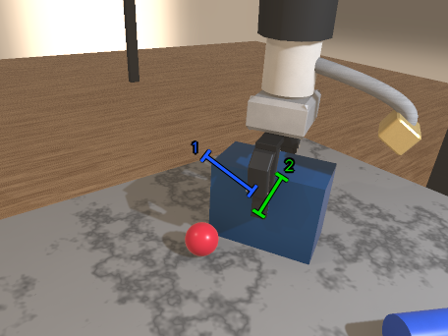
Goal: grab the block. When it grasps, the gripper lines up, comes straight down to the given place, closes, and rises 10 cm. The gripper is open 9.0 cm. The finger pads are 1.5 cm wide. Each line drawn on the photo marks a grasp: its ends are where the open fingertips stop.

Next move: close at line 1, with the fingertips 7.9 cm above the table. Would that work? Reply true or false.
false
